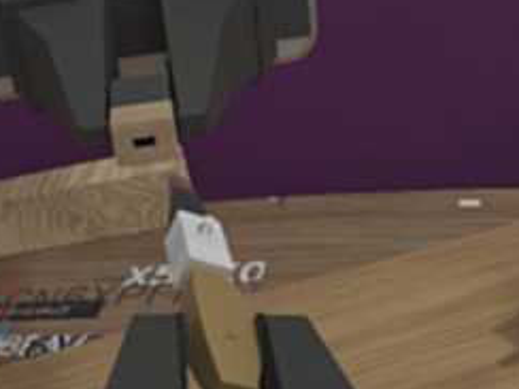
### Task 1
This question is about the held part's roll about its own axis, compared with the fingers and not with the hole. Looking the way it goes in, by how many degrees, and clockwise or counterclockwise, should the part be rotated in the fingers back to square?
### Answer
It should be rotated 20° counterclockwise back to square.
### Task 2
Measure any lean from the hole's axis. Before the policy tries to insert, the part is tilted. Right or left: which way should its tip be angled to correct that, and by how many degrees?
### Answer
Right, 4 degrees
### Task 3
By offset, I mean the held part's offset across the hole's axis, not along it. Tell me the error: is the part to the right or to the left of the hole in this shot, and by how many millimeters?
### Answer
To the right, 5 millimeters
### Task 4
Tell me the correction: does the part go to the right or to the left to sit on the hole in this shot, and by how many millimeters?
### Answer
To the left, 5 millimeters
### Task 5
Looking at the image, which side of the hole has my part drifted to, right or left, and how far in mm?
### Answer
Right, 5 mm
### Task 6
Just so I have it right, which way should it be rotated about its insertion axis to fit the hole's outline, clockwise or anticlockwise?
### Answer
Anticlockwise
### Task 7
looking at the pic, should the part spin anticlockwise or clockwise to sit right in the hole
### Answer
anticlockwise
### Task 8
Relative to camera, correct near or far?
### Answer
Near
